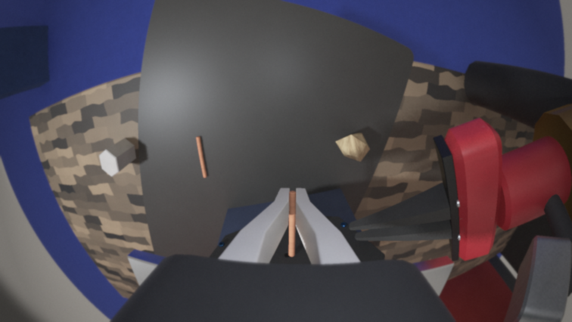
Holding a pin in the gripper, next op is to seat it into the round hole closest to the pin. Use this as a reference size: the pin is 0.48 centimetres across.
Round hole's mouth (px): (287, 254)
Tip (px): (291, 255)
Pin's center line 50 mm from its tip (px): (292, 196)
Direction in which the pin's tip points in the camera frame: [0.00, 0.98, 0.19]
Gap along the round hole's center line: 0.7 mm
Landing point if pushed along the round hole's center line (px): (291, 255)
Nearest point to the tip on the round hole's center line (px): (287, 254)

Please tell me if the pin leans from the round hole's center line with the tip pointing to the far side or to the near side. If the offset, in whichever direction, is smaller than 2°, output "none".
Near side

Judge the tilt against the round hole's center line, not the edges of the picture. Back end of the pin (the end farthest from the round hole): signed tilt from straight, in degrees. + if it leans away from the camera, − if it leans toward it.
12°

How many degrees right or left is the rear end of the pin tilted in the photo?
13° right.

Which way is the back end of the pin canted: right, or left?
It's canted right.

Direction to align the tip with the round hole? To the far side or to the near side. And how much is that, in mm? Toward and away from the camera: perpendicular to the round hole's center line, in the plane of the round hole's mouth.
Far side, 2.5 mm

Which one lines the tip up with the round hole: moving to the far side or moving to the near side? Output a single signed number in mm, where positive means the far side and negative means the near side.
2.5
